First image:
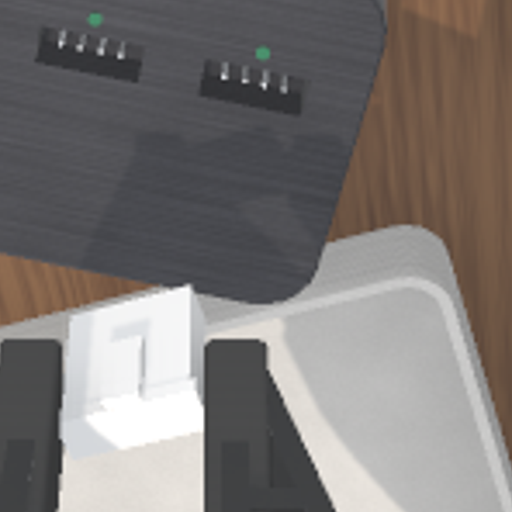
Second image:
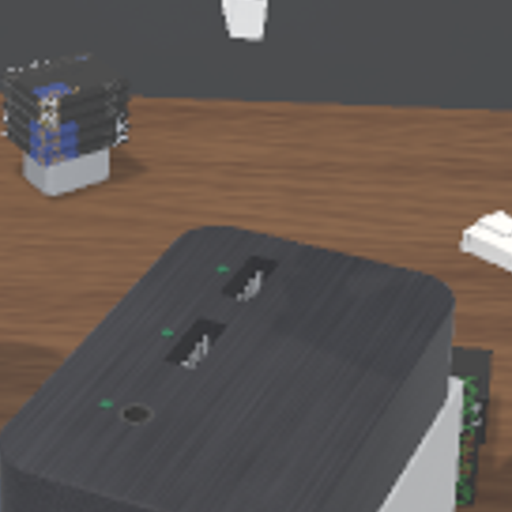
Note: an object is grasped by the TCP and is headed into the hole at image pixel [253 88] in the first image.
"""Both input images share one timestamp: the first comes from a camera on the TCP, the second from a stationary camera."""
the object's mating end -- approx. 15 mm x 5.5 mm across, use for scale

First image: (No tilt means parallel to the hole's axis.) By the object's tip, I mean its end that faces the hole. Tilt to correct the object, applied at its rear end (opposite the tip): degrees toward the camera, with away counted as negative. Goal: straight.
5°

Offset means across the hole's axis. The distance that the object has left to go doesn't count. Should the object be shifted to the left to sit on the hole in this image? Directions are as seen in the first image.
No

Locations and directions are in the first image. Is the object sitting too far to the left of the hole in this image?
Yes

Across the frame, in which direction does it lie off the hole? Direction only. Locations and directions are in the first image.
left

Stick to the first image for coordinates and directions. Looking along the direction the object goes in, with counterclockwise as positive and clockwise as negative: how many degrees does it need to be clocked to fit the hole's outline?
-30°

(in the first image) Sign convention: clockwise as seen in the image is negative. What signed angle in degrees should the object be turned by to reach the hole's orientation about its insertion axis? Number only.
-30

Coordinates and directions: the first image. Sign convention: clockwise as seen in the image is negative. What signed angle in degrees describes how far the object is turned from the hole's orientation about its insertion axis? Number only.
30

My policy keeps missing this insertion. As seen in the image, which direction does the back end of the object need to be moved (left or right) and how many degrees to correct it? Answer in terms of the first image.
Left, 4 degrees

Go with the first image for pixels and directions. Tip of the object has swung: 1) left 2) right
1

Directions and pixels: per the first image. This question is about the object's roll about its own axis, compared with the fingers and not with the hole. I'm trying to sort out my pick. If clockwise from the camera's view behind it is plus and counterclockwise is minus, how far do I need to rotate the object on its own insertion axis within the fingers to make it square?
19°

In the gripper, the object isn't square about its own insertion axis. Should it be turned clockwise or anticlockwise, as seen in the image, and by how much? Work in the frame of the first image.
clockwise, 19°

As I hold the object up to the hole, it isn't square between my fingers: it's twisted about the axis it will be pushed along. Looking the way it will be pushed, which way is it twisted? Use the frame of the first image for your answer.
Counterclockwise
